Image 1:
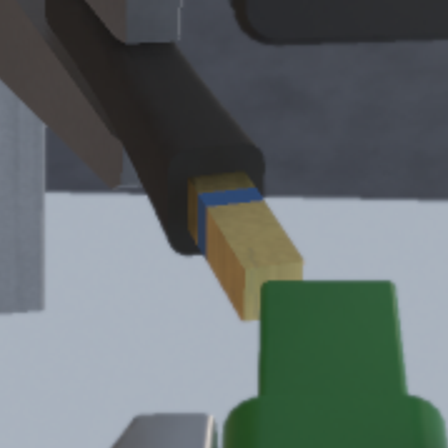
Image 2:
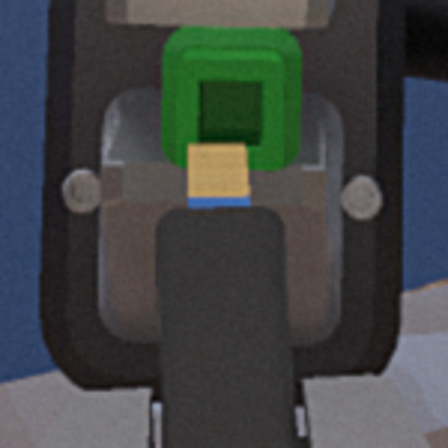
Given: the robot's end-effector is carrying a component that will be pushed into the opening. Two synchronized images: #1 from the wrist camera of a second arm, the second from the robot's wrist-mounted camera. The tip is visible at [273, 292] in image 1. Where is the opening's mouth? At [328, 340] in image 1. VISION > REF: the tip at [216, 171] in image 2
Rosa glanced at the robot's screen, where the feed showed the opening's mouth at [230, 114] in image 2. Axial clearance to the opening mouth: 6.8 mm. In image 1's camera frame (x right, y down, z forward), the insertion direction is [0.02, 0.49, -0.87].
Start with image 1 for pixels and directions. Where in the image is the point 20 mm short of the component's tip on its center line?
[181, 144]
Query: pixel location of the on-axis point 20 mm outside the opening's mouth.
[322, 182]
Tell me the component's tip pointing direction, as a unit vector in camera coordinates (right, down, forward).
[0.32, 0.50, -0.81]
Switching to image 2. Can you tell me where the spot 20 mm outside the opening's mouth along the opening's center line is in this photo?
[227, 143]
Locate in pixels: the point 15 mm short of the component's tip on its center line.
[221, 285]
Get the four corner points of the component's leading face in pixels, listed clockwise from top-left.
[187, 144], [245, 143], [245, 197], [188, 198]
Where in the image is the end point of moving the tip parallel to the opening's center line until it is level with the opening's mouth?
[218, 159]
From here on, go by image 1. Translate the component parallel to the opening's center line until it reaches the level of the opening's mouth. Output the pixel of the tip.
[272, 352]
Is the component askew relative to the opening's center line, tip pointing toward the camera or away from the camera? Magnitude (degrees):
Away, 2°
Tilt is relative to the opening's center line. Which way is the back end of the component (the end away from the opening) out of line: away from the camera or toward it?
Toward it
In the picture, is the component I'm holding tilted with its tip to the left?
No
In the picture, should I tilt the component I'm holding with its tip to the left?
Yes
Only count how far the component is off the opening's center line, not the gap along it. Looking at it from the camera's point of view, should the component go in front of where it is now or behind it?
front
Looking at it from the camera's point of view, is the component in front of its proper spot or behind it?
behind
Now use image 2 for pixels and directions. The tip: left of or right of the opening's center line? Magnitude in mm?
Left, 0.8 mm
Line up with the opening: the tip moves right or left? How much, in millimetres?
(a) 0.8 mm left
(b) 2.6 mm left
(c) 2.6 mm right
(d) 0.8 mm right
d
